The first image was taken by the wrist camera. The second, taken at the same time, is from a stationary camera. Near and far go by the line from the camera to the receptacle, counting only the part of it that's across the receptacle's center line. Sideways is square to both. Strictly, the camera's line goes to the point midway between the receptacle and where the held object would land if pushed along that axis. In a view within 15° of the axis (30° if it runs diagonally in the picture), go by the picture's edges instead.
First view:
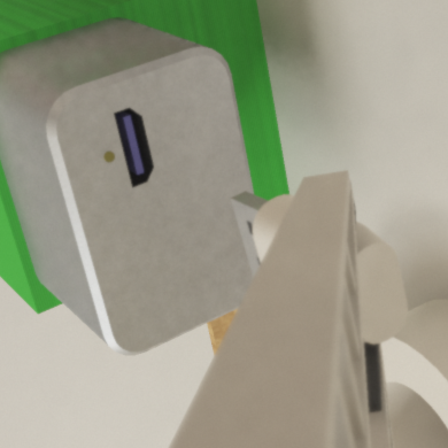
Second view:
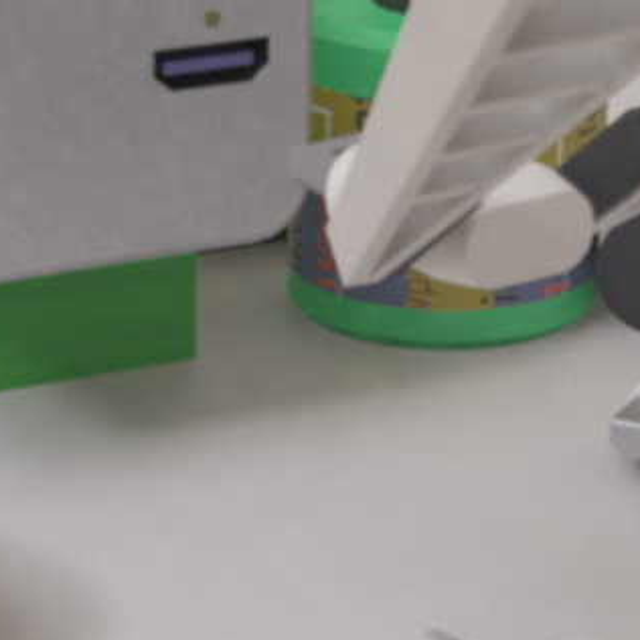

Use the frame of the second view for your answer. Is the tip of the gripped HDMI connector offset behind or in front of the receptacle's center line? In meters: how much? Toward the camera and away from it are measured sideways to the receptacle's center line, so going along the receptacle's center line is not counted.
In front, 0.0033 m

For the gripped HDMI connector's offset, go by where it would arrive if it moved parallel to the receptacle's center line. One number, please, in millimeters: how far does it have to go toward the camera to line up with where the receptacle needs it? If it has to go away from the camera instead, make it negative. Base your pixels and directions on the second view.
-3.3 mm
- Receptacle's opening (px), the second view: x=211, y=65
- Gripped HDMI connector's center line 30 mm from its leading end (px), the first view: x=371, y=290
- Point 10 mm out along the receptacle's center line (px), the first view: x=161, y=160
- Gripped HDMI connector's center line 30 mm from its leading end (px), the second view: x=520, y=235
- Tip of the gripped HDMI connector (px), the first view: x=253, y=232
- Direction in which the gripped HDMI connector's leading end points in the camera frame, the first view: [-0.55, -0.26, 0.79]
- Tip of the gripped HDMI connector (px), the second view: x=346, y=156

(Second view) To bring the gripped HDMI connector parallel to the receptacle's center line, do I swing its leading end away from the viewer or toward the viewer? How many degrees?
Away, 3°
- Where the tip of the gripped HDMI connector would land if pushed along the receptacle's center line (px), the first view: x=140, y=165
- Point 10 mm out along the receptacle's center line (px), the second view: x=250, y=85

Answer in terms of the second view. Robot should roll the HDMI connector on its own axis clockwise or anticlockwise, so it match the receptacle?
clockwise

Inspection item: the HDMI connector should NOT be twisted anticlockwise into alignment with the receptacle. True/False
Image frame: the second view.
True
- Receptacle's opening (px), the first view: x=135, y=146

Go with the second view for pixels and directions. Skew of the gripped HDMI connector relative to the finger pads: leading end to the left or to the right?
Left
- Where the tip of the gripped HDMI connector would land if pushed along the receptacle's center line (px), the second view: x=181, y=68

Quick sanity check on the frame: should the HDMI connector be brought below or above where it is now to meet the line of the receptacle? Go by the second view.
Above

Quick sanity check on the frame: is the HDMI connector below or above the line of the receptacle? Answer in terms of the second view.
Below
